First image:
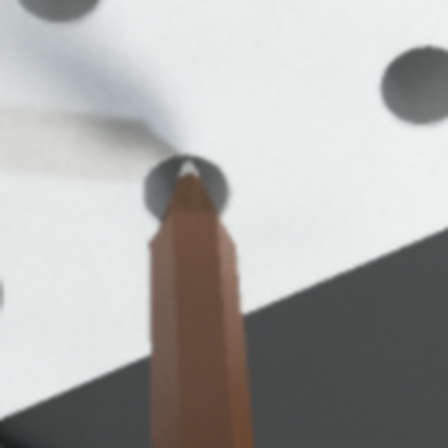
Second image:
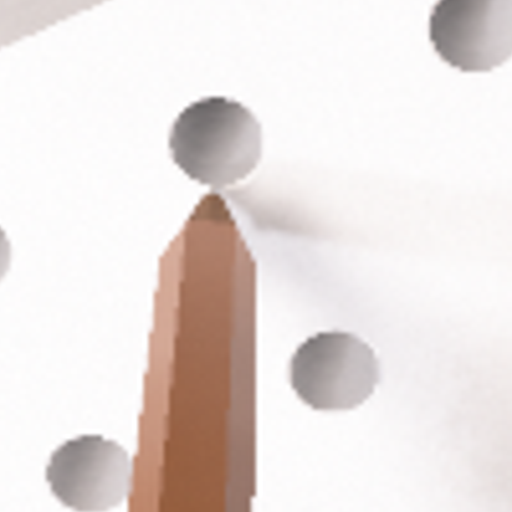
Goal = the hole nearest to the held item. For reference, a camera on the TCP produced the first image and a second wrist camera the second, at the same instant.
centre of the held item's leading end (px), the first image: (188, 165)
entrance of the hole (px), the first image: (185, 194)
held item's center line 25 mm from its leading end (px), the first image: (194, 281)
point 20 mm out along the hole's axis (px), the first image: (189, 289)
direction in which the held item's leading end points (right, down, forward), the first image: [-0.04, -0.56, 0.83]
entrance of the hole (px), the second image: (216, 143)
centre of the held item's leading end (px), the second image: (212, 189)
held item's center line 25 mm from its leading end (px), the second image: (205, 295)
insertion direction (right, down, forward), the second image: [-0.01, -0.29, 0.96]
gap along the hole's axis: 1 mm
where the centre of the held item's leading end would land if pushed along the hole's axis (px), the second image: (212, 184)
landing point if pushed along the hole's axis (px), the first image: (188, 159)
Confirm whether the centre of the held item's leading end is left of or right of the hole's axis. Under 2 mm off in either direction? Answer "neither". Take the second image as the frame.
neither
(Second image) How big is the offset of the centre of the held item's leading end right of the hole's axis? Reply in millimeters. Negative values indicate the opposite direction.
0
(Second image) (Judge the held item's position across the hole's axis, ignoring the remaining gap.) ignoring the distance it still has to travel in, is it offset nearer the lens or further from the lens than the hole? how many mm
further from the lens, 5 mm
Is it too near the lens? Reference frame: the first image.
Yes
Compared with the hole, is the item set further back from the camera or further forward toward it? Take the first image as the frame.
Further forward
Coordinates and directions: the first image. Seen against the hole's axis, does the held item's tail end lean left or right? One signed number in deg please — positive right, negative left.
0
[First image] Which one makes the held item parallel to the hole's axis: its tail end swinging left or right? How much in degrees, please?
0 degrees
